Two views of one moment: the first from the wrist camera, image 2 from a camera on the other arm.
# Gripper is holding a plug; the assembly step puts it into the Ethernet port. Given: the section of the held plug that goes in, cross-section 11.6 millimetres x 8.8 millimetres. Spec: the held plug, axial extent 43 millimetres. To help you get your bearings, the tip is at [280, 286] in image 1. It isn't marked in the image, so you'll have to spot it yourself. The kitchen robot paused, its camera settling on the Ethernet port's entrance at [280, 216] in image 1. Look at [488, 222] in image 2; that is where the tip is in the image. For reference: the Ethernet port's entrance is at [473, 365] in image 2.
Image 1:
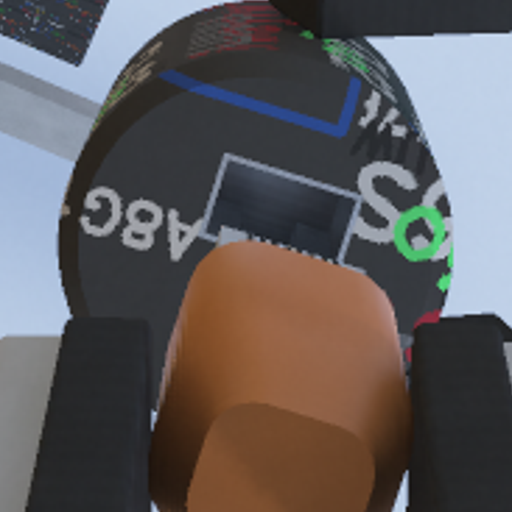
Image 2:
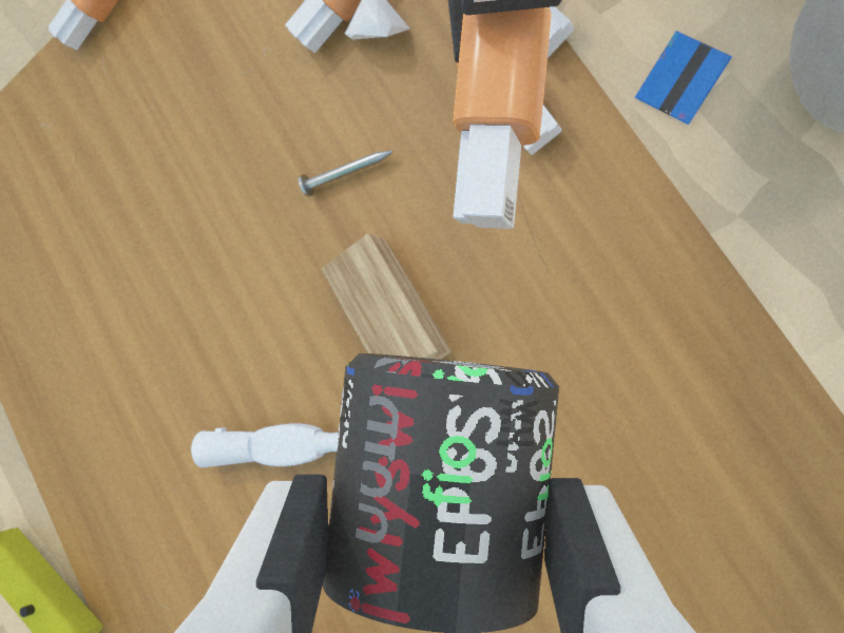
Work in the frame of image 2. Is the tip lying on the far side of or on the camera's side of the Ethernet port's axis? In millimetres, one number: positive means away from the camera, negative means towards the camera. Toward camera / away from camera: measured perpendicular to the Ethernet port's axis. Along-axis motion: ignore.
0.1
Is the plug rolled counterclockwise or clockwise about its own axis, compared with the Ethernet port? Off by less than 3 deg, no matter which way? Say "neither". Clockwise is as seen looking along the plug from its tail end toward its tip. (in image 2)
neither
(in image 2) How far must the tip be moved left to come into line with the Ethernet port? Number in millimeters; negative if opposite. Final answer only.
0.1
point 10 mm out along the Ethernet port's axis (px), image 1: [281, 243]
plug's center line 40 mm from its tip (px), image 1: [280, 471]
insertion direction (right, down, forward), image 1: [0.02, -0.08, 1.00]
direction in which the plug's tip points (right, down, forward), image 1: [0.02, -0.08, 1.00]
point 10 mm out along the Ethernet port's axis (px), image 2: [479, 305]
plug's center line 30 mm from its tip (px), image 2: [505, 46]
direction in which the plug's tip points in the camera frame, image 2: [-0.10, 0.99, -0.04]
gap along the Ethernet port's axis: 23.9 mm
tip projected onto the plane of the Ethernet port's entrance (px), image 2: [474, 365]
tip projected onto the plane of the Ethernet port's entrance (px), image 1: [279, 215]
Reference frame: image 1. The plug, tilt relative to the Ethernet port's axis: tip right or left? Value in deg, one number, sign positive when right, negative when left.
0
